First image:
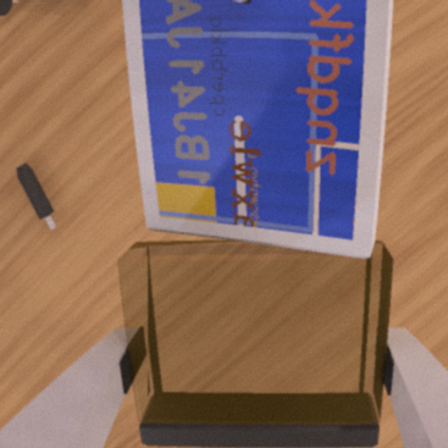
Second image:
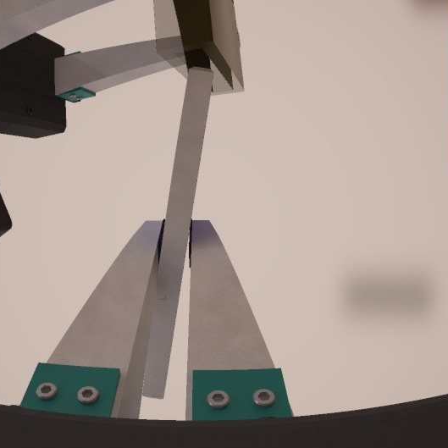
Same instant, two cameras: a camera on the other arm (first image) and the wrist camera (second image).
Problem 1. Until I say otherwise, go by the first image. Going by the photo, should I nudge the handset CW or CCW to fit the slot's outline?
Nudge it 15° CCW.

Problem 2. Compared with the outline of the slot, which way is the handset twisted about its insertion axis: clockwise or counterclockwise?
It's twisted clockwise.

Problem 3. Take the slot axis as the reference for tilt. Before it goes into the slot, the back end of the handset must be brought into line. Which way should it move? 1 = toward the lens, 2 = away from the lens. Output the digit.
2

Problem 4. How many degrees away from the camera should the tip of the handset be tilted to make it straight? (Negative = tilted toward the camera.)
-14°

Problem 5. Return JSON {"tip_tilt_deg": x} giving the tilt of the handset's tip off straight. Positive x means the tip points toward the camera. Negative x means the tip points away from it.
{"tip_tilt_deg": -14}

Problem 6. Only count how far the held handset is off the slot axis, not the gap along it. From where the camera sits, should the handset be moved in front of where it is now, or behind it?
behind
